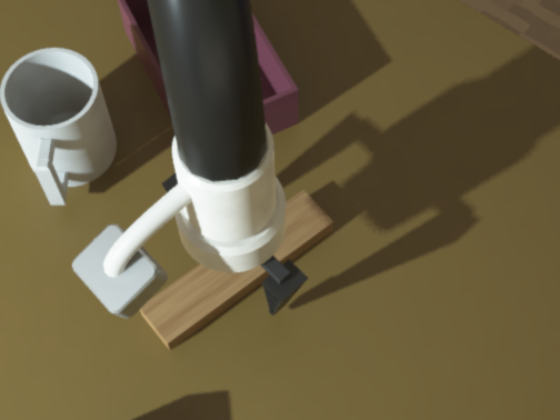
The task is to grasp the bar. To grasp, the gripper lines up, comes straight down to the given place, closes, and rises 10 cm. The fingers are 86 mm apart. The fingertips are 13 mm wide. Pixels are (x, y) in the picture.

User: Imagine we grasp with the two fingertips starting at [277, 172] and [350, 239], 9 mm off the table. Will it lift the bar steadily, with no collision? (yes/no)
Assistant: yes
